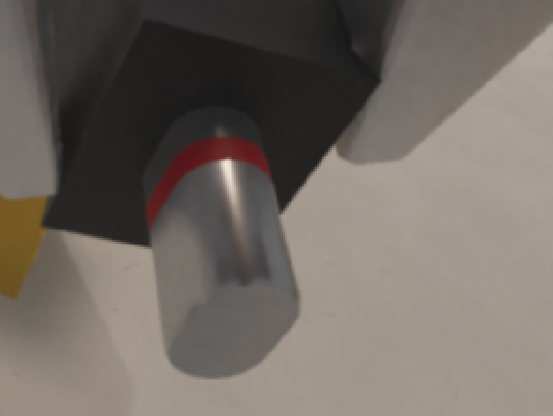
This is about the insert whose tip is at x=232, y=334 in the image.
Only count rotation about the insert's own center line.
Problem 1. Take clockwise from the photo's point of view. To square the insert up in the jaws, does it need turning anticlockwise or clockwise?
anticlockwise

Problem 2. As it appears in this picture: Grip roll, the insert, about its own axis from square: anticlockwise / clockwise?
clockwise
